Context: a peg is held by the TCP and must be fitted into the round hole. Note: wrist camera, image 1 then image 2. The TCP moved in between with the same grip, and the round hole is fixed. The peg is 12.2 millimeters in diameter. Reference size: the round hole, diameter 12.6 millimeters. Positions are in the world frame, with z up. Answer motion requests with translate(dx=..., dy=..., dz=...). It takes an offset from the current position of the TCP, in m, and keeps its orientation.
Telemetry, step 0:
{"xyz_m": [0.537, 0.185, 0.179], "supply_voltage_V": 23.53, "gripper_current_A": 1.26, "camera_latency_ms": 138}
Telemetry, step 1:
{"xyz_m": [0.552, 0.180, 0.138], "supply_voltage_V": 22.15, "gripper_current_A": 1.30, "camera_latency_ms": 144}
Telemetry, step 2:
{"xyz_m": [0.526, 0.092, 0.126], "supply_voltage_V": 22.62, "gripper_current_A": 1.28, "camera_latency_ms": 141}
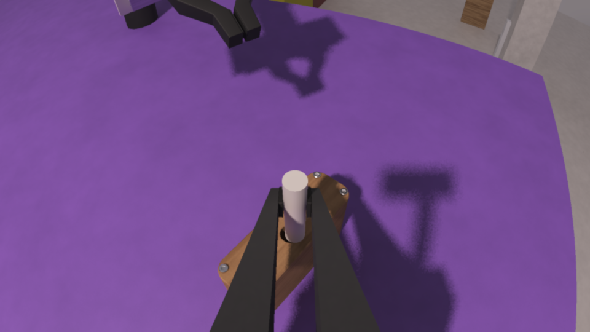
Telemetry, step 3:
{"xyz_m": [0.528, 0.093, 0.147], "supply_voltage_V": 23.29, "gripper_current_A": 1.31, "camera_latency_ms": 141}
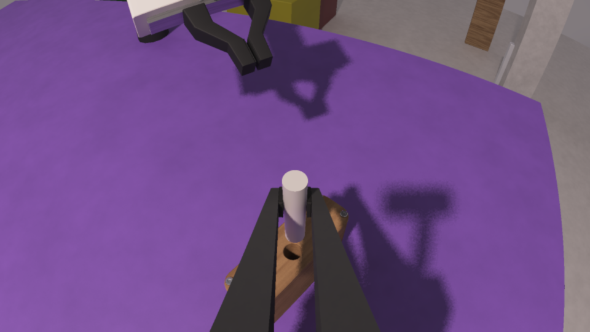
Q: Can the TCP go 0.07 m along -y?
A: translate(dx=0.000, dy=-0.070, dz=0.000)
